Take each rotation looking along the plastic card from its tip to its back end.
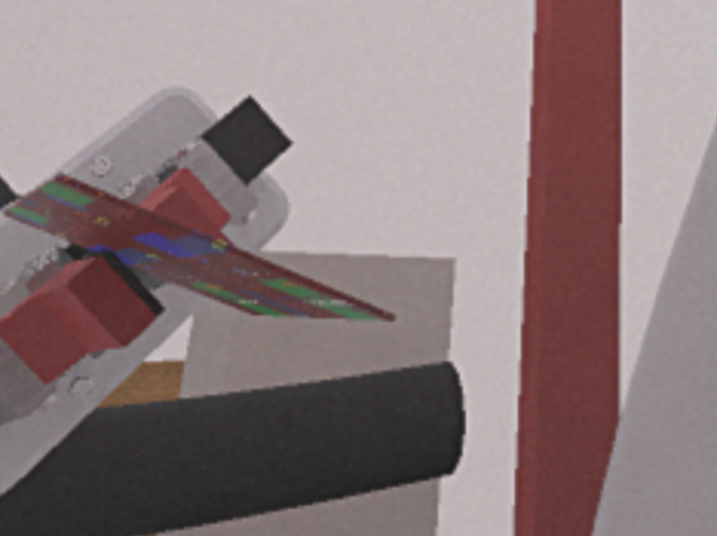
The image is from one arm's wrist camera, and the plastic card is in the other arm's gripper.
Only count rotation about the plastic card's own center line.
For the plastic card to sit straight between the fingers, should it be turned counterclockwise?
No
